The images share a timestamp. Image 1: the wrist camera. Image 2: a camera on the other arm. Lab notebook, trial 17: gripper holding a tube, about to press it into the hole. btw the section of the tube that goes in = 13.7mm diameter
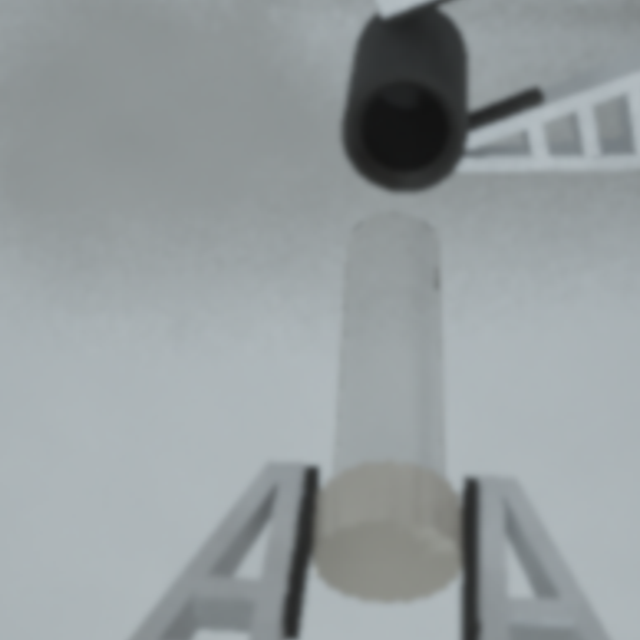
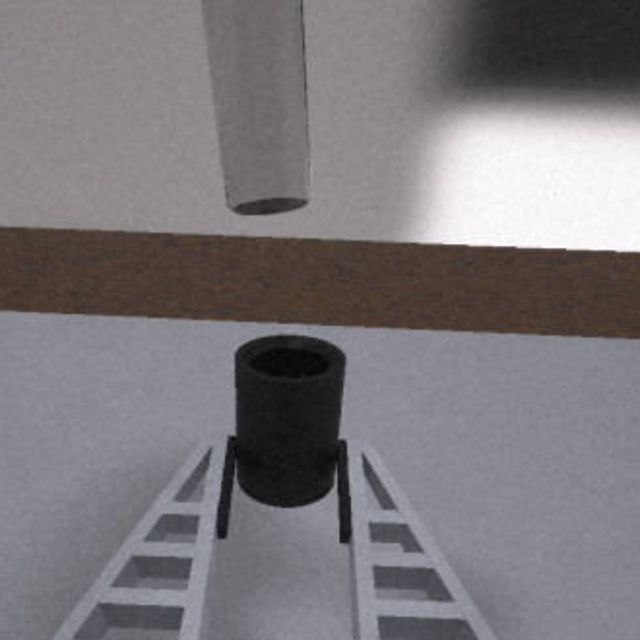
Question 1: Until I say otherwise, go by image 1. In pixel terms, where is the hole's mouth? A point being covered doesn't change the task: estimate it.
[404, 135]
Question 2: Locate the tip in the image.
[393, 247]
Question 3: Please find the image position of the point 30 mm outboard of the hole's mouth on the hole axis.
[395, 239]
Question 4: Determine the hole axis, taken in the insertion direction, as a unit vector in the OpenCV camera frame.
[0.06, -0.74, 0.67]
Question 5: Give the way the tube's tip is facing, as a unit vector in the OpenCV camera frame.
[0.02, -0.81, 0.59]
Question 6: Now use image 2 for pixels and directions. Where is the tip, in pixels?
[269, 206]
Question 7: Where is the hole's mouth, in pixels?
[290, 356]
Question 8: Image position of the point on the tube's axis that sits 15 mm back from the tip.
[260, 95]
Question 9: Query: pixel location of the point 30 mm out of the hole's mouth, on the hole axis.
[297, 172]
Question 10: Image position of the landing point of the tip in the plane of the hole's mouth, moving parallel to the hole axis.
[267, 351]
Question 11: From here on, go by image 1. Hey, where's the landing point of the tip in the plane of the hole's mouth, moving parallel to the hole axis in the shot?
[400, 162]
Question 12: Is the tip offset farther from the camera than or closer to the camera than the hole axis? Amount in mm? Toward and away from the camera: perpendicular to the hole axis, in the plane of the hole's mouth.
4.6 mm farther
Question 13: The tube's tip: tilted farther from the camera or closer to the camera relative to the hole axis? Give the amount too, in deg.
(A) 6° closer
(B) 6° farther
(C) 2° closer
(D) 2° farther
A
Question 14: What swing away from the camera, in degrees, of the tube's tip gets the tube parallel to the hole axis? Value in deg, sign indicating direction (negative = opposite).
6
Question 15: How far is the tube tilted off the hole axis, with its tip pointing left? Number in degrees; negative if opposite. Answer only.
2
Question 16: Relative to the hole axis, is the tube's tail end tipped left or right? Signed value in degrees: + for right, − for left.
2
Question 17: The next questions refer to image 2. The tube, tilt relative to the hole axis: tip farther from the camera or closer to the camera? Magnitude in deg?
0°
